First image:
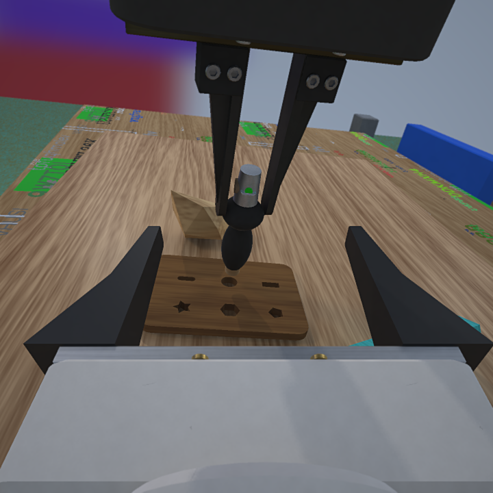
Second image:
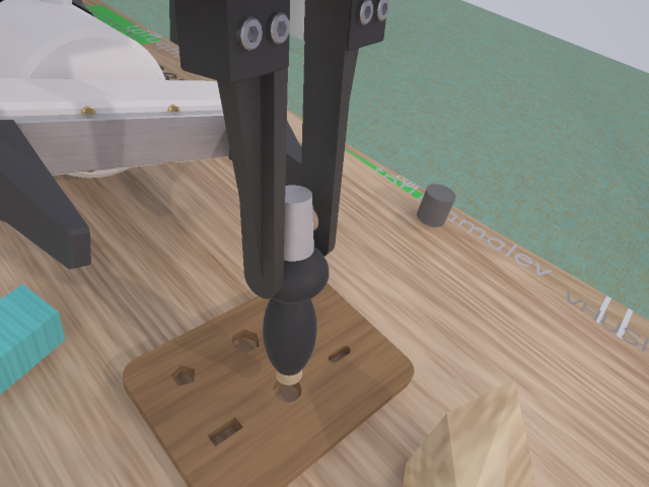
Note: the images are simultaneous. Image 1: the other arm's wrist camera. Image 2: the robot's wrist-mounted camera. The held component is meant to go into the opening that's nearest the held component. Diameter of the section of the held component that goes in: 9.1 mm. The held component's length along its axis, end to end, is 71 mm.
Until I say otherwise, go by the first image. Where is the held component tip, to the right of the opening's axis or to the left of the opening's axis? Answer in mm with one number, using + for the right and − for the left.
0.8
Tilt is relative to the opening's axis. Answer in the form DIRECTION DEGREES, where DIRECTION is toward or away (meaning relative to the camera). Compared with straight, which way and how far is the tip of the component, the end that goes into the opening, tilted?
away 11
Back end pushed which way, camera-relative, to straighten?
Away from the camera.
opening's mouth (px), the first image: (229, 281)
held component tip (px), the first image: (232, 270)
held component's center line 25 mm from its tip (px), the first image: (237, 240)
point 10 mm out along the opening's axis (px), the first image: (231, 268)
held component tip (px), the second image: (288, 375)
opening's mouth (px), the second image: (287, 389)
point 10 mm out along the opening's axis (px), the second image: (291, 373)
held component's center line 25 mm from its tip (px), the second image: (290, 322)
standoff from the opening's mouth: 9.0 mm
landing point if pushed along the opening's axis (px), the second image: (285, 389)
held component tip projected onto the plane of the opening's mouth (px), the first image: (230, 282)
